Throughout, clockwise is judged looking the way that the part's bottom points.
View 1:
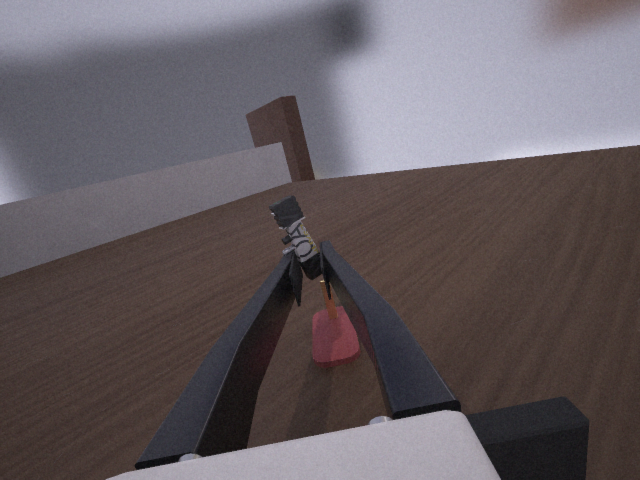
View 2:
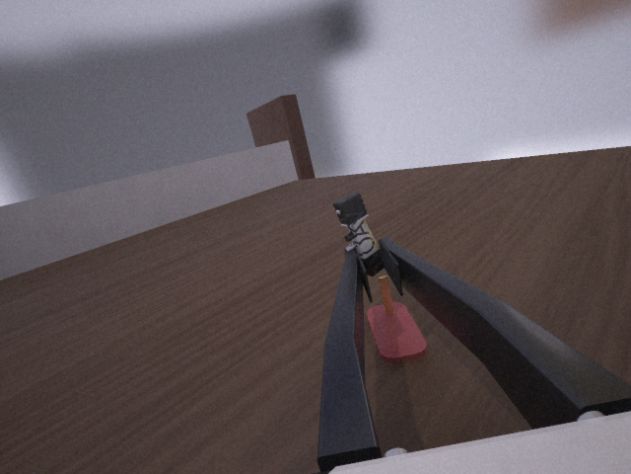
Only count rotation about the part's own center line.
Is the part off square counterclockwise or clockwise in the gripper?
counterclockwise
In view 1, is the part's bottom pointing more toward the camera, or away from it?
away
